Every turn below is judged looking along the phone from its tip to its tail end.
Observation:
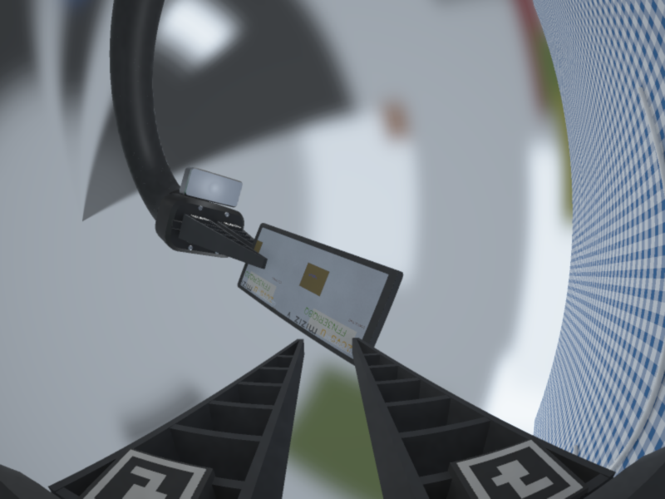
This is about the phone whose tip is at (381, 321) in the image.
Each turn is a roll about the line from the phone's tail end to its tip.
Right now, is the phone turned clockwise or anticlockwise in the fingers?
clockwise
